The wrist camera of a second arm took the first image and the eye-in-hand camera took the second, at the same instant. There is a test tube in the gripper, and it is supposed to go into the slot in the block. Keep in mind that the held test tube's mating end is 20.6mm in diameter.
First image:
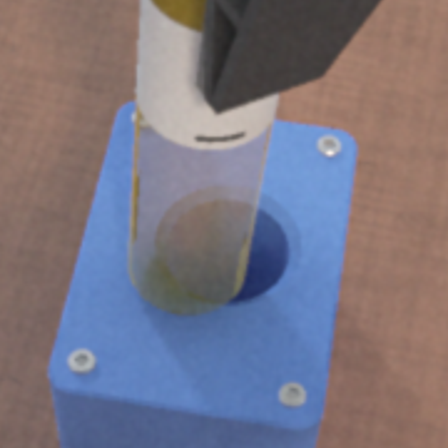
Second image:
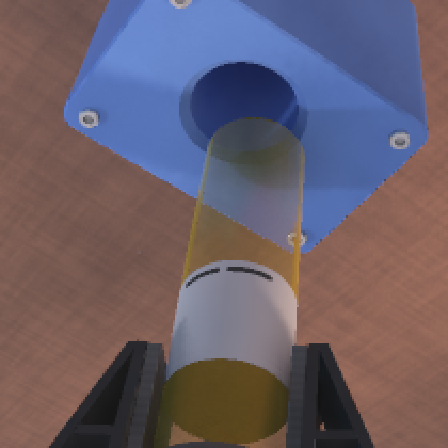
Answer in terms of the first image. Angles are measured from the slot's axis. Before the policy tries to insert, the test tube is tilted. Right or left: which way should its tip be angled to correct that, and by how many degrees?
Right, 3 degrees

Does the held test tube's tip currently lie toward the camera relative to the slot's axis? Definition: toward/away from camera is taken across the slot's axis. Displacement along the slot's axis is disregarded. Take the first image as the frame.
yes

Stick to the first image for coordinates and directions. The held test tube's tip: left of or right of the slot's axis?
left

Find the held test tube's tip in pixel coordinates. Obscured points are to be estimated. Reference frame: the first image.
(186, 268)

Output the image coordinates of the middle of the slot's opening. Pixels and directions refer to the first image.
(228, 243)

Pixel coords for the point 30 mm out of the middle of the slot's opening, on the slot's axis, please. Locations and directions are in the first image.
(236, 136)

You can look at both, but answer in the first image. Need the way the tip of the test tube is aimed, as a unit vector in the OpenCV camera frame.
[-0.09, 0.56, 0.82]

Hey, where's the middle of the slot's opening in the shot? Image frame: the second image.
(243, 113)

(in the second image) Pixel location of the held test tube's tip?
(255, 156)

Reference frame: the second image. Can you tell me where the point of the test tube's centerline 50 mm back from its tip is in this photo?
(235, 325)

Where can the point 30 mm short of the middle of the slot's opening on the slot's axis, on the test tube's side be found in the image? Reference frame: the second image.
(228, 210)

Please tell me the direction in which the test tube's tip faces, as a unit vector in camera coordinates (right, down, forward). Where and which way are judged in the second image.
[-0.01, -0.63, 0.77]

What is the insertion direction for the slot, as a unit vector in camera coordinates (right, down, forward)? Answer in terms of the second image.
[0.00, -0.68, 0.74]

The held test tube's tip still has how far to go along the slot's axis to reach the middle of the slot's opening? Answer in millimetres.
2 mm

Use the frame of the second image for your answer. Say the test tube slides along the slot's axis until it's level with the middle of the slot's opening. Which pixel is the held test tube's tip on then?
(256, 151)

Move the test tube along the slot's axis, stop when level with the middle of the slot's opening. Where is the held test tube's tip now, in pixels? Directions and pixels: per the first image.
(186, 273)
